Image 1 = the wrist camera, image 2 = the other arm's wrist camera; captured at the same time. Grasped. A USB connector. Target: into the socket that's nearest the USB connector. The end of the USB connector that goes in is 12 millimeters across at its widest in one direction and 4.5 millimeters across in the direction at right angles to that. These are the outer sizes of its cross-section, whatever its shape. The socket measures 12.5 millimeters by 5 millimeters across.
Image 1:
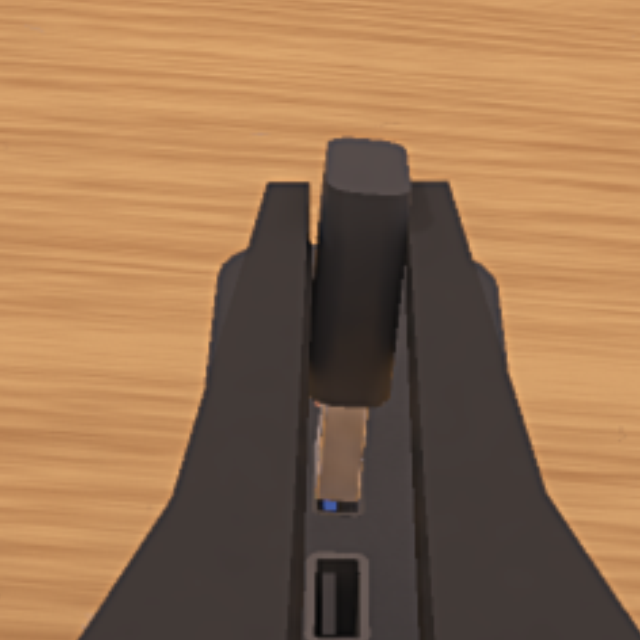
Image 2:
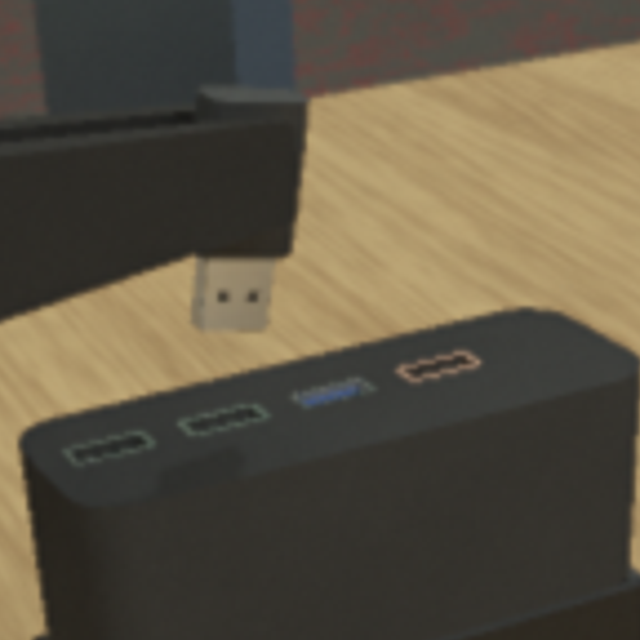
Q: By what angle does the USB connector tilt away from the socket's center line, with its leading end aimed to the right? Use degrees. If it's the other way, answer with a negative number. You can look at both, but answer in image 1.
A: -2
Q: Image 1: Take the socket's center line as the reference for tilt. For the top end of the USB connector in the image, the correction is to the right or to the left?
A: left
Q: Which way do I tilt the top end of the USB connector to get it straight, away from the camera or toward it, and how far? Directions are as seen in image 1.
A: Toward the camera, 11 degrees
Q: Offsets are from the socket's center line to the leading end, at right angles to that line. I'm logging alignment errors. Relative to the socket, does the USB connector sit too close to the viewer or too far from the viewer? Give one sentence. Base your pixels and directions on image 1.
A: It sits too far from the viewer.
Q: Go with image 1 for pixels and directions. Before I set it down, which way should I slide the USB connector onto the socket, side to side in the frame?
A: Right
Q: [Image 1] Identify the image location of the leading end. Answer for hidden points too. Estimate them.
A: (336, 474)
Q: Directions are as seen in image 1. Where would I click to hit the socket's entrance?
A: (337, 597)
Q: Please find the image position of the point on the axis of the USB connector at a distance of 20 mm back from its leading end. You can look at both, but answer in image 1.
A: (354, 302)
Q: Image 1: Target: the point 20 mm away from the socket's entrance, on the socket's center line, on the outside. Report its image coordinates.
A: (346, 451)
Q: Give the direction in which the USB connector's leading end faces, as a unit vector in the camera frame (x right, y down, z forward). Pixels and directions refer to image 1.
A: [-0.10, 0.96, 0.27]
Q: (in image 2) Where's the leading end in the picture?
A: (228, 326)
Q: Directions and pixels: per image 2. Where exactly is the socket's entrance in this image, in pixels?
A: (223, 419)
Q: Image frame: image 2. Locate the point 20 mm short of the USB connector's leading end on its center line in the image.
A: (242, 199)
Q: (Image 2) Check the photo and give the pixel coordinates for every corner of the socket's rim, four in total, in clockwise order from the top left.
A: (182, 423), (251, 406), (263, 416), (194, 433)
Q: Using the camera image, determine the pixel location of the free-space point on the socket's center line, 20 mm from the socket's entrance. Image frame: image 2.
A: (213, 300)
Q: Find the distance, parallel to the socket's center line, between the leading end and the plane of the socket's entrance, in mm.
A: 14.9 mm
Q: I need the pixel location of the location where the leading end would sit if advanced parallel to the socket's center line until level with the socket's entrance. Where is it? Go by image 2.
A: (234, 414)
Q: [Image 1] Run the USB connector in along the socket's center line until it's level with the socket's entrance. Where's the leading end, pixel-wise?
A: (330, 581)
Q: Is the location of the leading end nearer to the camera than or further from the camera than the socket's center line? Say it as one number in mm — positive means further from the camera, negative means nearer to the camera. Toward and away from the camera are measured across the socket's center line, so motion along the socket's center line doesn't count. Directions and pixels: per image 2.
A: 1.7
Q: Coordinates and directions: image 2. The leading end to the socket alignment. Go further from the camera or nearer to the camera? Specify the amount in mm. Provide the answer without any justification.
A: nearer, 1.7 mm
